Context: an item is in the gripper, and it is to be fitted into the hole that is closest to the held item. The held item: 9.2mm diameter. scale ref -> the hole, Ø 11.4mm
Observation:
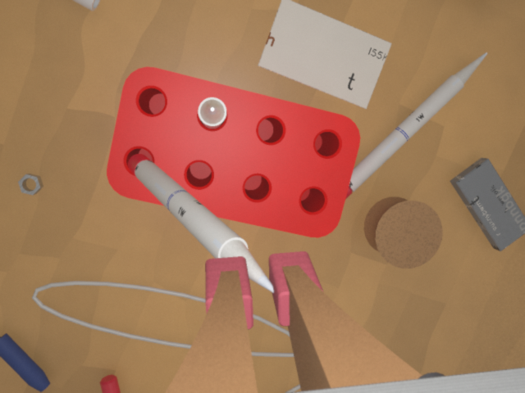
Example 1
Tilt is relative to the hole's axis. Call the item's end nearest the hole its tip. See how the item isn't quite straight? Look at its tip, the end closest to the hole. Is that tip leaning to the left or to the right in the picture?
Left

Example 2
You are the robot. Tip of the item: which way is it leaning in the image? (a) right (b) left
b

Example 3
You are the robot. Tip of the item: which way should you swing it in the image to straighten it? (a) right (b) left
a

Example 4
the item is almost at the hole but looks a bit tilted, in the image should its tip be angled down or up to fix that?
its tip should be angled down.

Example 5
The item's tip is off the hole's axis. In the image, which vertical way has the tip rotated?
Up

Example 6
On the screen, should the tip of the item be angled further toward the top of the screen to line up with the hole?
No
